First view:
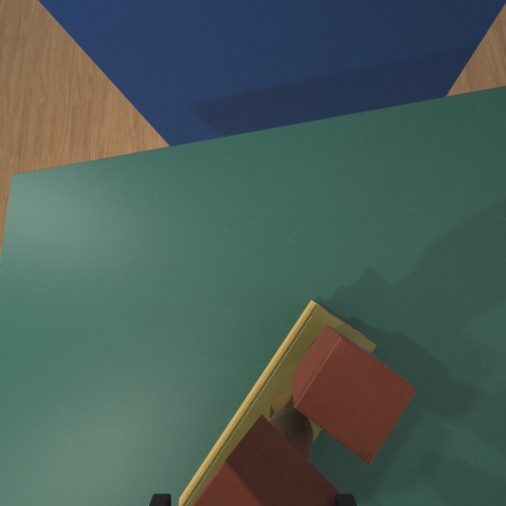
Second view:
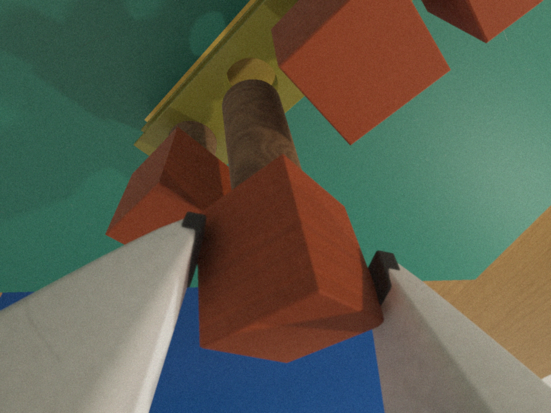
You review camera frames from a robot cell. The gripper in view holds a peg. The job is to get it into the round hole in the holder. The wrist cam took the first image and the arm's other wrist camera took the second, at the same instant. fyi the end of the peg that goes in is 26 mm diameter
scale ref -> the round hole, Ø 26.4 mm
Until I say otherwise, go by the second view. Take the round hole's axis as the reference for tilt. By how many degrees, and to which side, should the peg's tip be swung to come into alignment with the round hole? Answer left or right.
6.4 degrees, right
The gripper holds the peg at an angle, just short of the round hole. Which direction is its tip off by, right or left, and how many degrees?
Left, 6.4 degrees
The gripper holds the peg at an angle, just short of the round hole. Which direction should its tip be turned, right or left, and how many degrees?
Right, 6.4 degrees
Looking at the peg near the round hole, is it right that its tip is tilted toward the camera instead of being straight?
Yes
